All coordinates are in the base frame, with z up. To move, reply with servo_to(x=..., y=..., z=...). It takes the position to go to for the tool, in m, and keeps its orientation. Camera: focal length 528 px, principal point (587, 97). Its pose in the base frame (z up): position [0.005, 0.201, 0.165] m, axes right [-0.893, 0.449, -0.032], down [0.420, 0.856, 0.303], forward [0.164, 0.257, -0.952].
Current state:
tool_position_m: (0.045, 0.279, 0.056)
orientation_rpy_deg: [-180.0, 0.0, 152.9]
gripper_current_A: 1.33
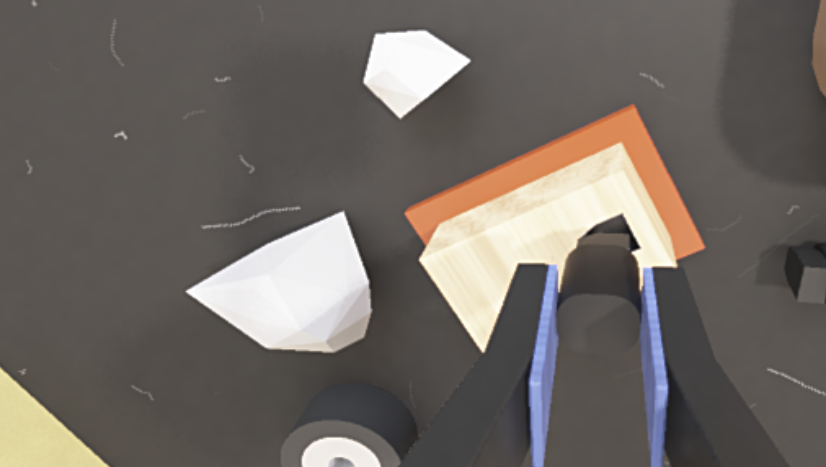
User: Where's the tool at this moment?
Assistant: (0.045, 0.279, 0.056)

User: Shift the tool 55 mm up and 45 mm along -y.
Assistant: servo_to(x=0.045, y=0.234, z=0.111)
